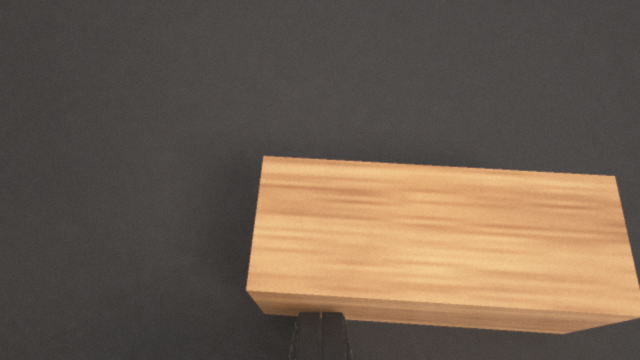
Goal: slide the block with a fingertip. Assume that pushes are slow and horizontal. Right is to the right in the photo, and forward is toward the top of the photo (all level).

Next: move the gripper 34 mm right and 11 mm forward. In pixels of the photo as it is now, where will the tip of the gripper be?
(424, 300)

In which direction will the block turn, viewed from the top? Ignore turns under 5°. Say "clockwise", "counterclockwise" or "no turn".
no turn
